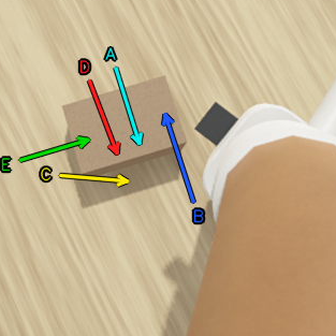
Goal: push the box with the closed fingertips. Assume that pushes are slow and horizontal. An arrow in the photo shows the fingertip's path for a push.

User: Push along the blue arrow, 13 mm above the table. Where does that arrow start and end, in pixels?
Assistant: From (193, 201) to (165, 114)

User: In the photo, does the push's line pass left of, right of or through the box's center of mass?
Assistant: Right of it

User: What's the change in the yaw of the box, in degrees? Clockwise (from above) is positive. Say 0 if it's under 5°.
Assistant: -37
